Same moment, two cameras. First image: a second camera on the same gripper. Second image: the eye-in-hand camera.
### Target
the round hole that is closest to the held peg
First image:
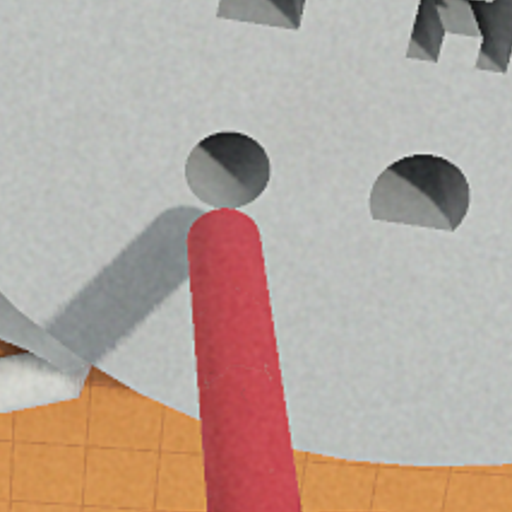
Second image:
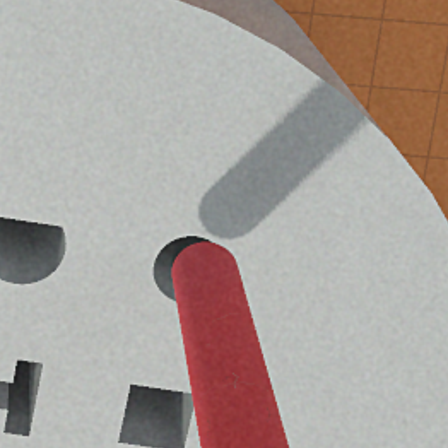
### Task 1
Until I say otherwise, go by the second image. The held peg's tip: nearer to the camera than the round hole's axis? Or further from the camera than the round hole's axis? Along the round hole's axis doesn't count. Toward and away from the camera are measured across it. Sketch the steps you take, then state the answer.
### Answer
The second image: tip at (205, 272), round hole at (190, 270)
The first image: tip at (223, 241), round hole at (227, 170)
Let g be the gap along the axis, d the offset away from the second image's camera, and s the offset to the right in the second image
s ≈ 1.2 mm
In the second image it looks 0.5 mm out along the axis: 0.45 g + 0.9 d - 0.01 s = 0.5
In the first image it looks 5.2 mm out along the axis: 0.44 g - 0.87 d + 0.2 s = 5.2
Solving: g = 6.2 mm, d = -2.5 mm
So: Nearer

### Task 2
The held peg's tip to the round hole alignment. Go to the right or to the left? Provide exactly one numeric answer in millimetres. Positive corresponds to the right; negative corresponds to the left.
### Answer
-1.2

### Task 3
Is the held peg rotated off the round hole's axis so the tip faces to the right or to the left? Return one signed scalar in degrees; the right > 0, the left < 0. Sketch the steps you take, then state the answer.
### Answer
Tip at (205, 272)
20 mm back along its center line: (234, 402)
If it were straight, that would be at (243, 401)
The difference has a component of 9.1 px to the left
At about 14.72 px/mm, that's 9.1 / 14.72 = 0.6 mm
Its back end leans asin(0.6 / 20) = 2° that way, so its tip points to the right
So: 2

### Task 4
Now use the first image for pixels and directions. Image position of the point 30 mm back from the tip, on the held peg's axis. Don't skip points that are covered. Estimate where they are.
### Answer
(250, 477)

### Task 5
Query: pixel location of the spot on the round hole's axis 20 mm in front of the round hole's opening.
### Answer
(235, 303)

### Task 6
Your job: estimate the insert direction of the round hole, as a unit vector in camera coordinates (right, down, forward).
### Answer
[0.00, -0.53, 0.85]

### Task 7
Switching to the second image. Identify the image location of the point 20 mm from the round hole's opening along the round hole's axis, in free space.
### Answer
(222, 389)

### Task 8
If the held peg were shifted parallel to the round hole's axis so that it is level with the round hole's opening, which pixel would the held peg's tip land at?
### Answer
(195, 241)

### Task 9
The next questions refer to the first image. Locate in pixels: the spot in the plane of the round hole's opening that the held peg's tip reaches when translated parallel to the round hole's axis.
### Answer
(221, 203)

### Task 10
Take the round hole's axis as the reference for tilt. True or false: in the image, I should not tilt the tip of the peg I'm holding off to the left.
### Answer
True

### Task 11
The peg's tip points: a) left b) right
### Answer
a
